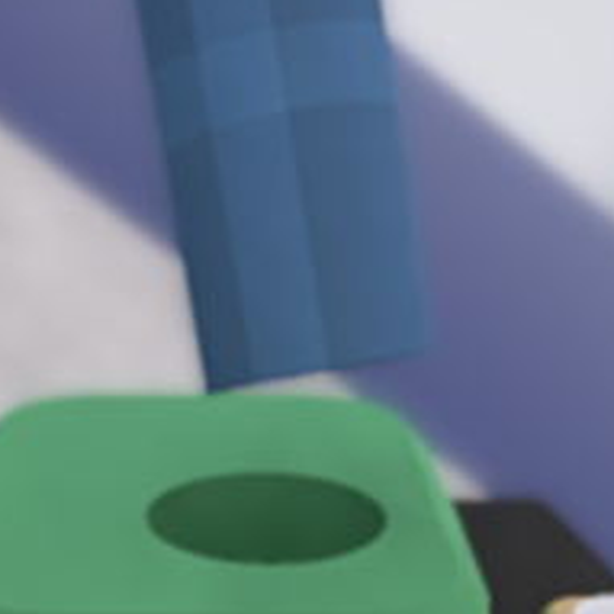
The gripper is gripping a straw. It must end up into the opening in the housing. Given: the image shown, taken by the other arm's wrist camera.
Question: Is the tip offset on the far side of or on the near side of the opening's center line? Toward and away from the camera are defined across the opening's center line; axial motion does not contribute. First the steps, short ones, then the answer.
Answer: Tip at [319, 373], opening at [266, 515]
Gap along the axis ≈ 6.1 mm
Pushed straight in, it lands at [313, 504]
Its miss has a component of 12.6 px to the far side
Scale that way ≈ 8.28 px/mm
Offset = 12.6 / 8.28 = 1.5 mm
Answer: Far side
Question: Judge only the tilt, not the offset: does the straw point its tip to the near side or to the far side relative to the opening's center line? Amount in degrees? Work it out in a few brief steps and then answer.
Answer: If it were straight, the straw would be seen about 73° from end-on
It's seen about 91° from end-on
Its tail end leans 91 - 73 = 18° to the far side, so its tip points to the near side
Answer: Near side, 18°
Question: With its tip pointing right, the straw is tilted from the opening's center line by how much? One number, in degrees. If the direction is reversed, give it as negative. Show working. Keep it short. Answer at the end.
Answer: Tip at [319, 373]
10 mm back along its center line: [280, 136]
If it were straight, that would be at [329, 130]
The difference has a component of 49.2 px left
At about 24.07 px/mm, that's 49.2 / 24.07 = 2.0 mm
Its tail end leans asin(2.0 / 10) = 12° that way, so its tip points right
Answer: 12
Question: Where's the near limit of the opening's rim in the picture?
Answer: [262, 564]
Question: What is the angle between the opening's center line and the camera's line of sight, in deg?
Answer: 68°
